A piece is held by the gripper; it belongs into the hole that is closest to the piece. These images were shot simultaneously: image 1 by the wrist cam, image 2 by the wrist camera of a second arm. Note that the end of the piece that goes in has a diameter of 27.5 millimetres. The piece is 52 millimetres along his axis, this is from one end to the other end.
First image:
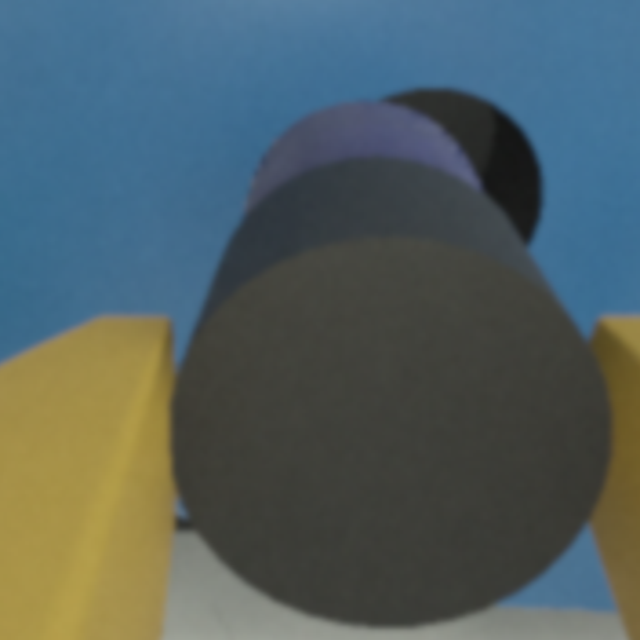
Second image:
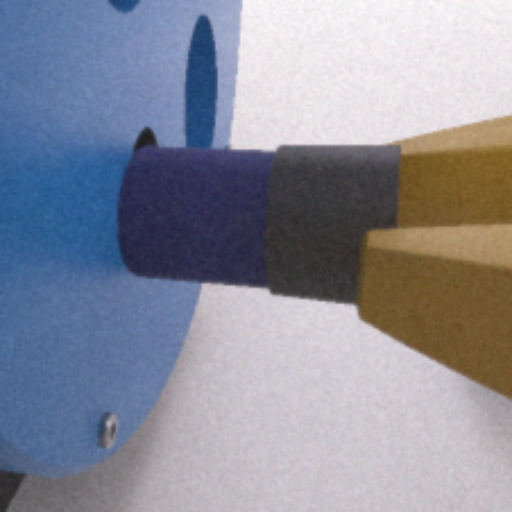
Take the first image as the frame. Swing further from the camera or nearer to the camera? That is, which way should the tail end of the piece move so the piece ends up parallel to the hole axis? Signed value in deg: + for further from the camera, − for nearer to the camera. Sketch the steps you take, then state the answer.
If it were straight, the piece would be seen about 21° from end-on
It's seen about 19° from end-on
Its tail end leans 21 - 19 = 2° nearer to the camera, so its tip points further from the camera
So: +2
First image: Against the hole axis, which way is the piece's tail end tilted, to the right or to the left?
left
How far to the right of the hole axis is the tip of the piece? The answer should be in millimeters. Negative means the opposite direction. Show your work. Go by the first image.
Tip at (362, 212), hole at (427, 202)
Gap along the axis ≈ 0.9 mm
Pushed straight in, it lands at (361, 209)
Its miss has a component of 64.7 px to the left
Scale that way ≈ 8.39 px/mm
Offset = 64.7 / 8.39 = 7.7 mm
So: -7.7
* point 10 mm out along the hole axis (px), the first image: (440, 233)
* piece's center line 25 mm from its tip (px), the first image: (370, 295)
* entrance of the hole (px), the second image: (144, 190)
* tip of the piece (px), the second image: (139, 211)
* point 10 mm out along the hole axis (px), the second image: (189, 193)
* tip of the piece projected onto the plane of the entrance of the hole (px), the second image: (135, 210)
